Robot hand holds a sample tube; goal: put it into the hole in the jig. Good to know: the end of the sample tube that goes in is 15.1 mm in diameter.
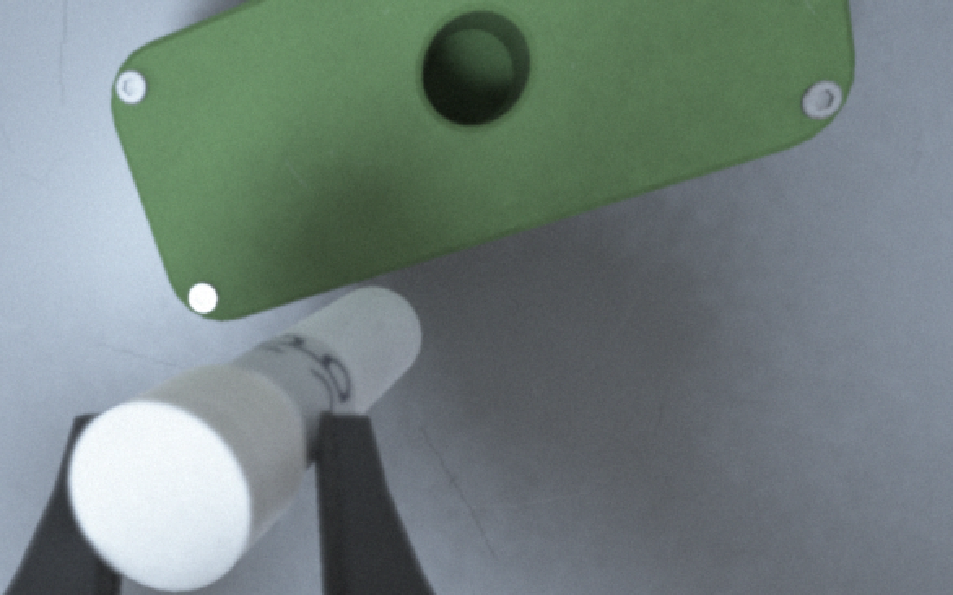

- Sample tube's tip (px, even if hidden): (375, 334)
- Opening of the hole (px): (475, 69)
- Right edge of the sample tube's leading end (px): (417, 338)
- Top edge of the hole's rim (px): (480, 9)
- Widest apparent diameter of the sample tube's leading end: 86 px
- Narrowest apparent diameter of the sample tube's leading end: 83 px
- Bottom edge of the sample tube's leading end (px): (372, 376)
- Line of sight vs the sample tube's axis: 19°
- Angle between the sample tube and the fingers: 41°
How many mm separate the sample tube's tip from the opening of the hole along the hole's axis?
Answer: Can't tell exactly when looking along the axis: roughly 7 to 24 mm. A side view would help.
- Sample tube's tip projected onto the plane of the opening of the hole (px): (378, 322)
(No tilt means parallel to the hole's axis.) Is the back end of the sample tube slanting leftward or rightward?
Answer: It slants leftward.
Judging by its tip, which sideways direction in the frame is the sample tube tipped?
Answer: Right
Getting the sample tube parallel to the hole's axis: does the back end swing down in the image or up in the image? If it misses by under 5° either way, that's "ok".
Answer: ok
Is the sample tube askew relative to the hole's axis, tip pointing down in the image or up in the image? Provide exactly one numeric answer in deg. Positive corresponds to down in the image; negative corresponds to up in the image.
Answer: 0
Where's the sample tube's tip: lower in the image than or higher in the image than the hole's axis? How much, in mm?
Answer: 38.5 mm lower
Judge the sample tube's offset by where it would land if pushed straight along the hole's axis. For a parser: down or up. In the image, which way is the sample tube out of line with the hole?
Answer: down
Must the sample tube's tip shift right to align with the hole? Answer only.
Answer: Yes
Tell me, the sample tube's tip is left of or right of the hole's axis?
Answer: Left
